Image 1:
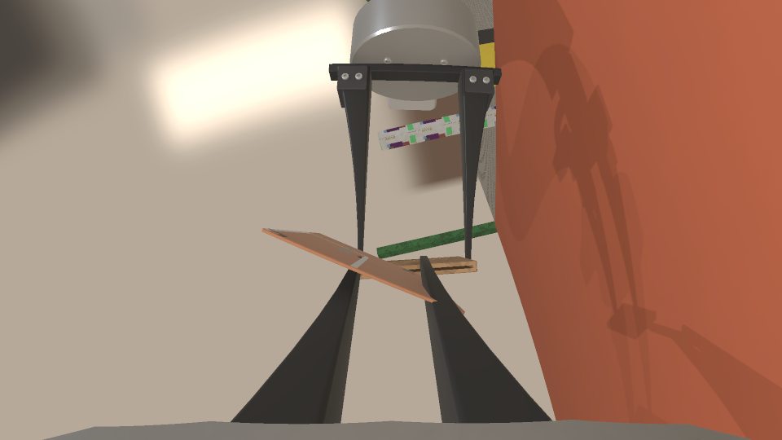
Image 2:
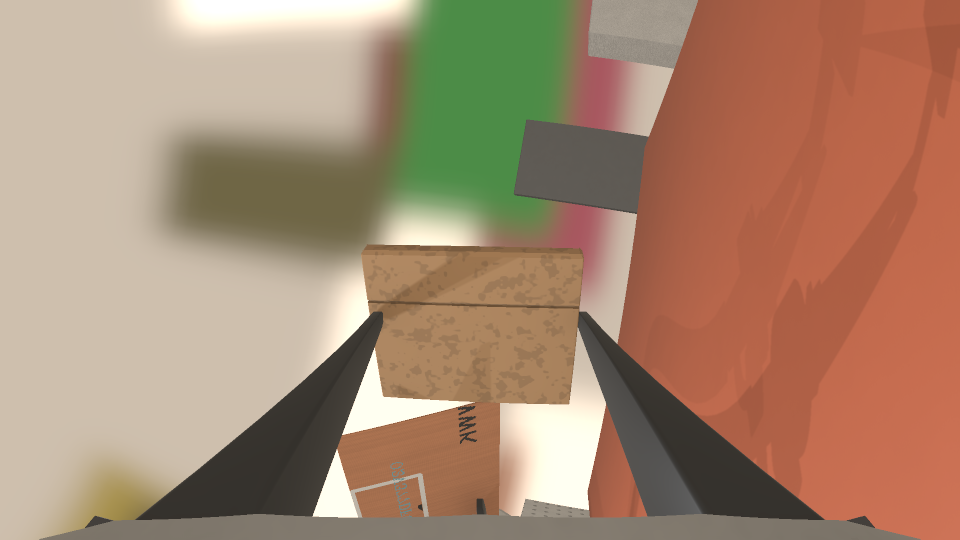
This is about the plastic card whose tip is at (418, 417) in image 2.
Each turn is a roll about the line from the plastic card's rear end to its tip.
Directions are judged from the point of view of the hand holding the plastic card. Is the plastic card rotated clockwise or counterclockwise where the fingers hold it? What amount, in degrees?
Clockwise, 22.5 degrees
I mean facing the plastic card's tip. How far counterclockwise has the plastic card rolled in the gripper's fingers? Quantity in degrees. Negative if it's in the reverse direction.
22.5
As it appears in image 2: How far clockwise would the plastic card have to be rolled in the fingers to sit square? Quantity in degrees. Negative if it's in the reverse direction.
22.5
